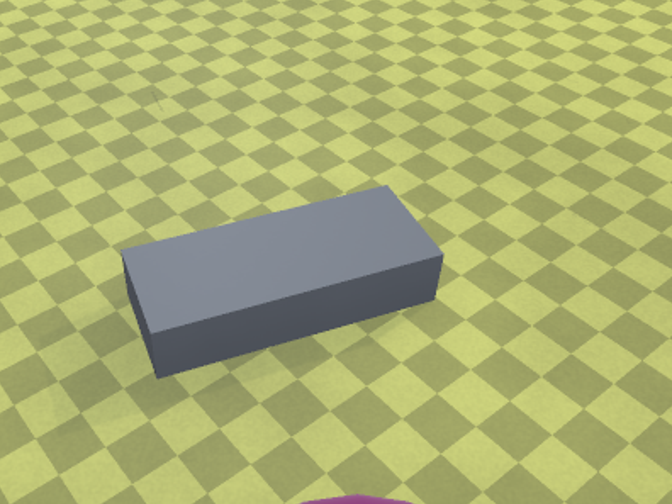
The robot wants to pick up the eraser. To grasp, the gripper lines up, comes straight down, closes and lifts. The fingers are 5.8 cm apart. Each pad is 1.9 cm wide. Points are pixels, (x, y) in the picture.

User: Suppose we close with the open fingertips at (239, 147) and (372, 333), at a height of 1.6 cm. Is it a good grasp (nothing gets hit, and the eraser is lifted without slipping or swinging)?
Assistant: No
